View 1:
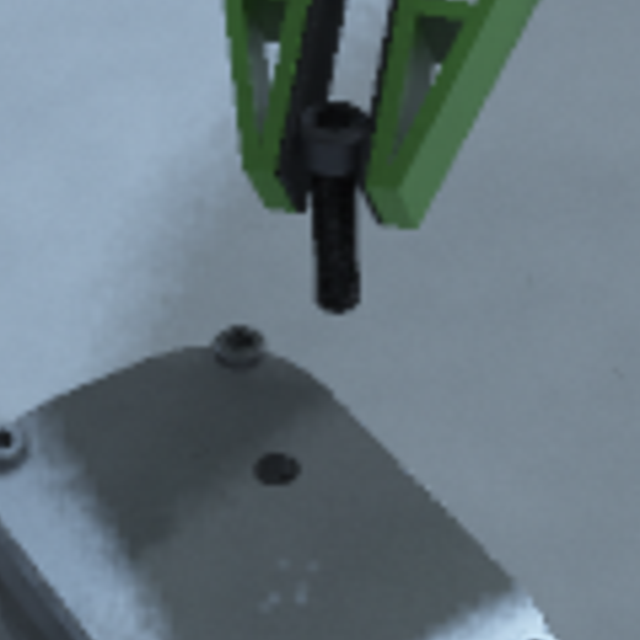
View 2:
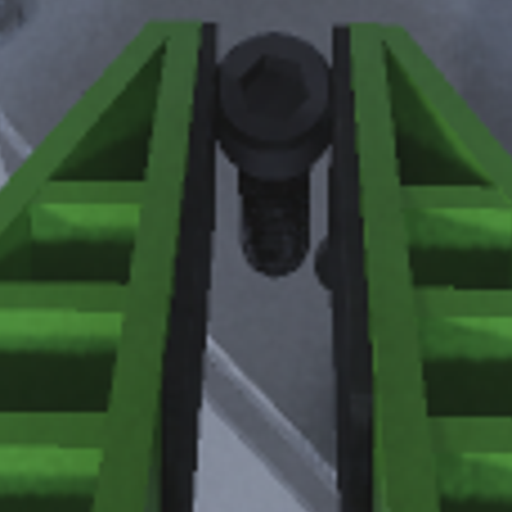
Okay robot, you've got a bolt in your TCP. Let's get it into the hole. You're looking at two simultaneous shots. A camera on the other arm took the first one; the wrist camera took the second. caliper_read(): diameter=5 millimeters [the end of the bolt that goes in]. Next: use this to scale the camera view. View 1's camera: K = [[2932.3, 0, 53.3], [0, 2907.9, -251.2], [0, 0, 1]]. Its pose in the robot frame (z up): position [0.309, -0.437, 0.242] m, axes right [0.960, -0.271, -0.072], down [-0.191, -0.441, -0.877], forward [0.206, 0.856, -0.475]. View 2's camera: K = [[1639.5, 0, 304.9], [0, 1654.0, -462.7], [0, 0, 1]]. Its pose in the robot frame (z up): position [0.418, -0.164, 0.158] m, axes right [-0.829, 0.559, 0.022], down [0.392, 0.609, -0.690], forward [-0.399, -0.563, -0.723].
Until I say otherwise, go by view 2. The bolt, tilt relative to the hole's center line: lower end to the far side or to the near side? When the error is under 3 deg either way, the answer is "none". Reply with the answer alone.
none

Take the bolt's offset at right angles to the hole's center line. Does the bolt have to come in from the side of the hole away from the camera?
No

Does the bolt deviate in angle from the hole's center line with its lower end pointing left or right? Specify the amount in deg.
1 deg right
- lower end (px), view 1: (337, 300)
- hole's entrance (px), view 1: (276, 469)
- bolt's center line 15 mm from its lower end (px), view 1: (334, 190)
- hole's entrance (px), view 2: (344, 262)
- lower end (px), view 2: (275, 244)
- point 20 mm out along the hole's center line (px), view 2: (355, 162)
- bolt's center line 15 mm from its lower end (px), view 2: (274, 153)
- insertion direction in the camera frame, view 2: [-0.02, 0.69, 0.72]
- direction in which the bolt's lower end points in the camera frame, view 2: [-0.01, 0.70, 0.72]
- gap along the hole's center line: 20.1 mm
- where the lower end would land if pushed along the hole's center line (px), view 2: (272, 339)
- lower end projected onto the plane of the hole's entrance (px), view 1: (341, 441)
